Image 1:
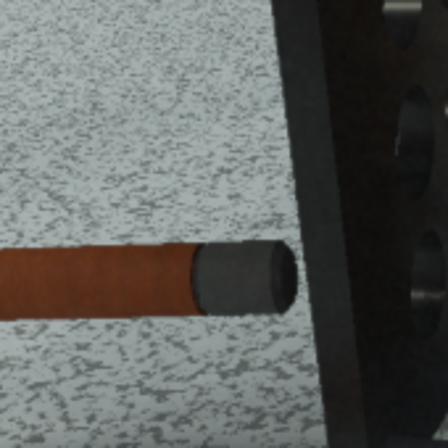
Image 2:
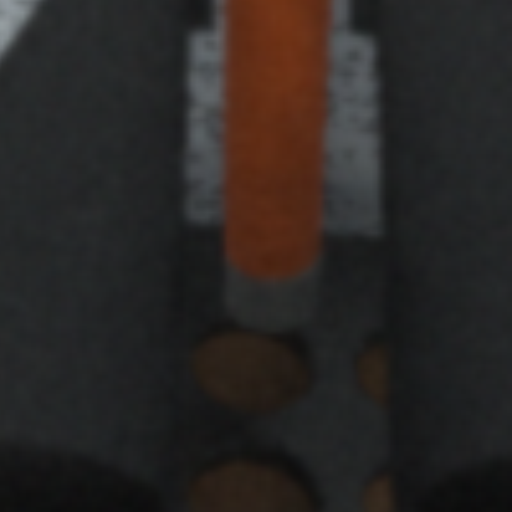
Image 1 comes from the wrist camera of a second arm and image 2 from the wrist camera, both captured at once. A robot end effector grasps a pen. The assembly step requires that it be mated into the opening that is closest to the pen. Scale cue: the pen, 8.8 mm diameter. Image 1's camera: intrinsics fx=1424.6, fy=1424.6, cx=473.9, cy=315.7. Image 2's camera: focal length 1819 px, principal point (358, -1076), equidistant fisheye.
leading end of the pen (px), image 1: (289, 276)
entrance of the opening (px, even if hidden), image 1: (390, 282)
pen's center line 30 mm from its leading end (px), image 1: (50, 283)
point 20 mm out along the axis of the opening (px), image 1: (231, 273)
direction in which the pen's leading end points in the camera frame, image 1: [0.98, -0.02, -0.18]
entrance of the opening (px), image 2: (253, 360)
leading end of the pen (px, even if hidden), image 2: (271, 302)
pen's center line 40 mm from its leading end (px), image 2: (276, 48)
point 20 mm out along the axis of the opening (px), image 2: (282, 262)
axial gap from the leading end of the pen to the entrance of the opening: 12.4 mm
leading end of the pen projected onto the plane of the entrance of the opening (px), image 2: (253, 360)
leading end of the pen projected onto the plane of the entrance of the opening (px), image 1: (390, 282)
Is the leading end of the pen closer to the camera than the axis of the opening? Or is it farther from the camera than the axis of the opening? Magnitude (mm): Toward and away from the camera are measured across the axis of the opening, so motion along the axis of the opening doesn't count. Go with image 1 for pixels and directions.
0.0 mm
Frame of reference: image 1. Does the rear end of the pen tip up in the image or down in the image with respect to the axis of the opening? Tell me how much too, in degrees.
down, 4.6 degrees
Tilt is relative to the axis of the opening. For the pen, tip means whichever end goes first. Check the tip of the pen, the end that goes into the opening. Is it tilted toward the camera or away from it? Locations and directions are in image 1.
Away from it
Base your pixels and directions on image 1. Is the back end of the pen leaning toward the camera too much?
Yes
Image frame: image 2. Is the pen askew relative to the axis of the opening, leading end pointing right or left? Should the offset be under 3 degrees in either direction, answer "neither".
right
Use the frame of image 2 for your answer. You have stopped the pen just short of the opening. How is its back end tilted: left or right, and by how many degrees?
Left, 7.6°
